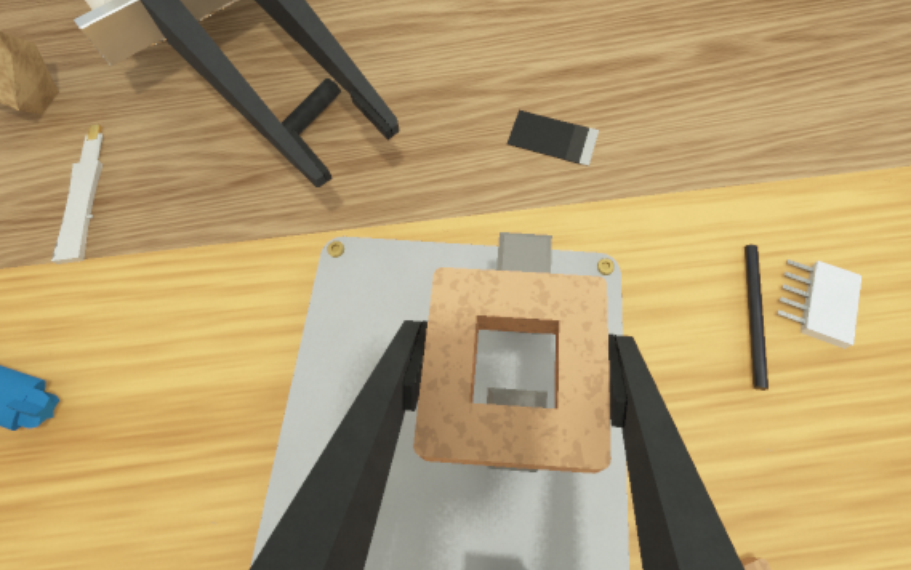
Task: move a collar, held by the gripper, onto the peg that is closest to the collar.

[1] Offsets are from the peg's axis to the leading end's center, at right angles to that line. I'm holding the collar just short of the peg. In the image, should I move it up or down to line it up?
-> down

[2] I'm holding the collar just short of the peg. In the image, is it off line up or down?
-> up

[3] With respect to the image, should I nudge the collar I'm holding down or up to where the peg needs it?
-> down
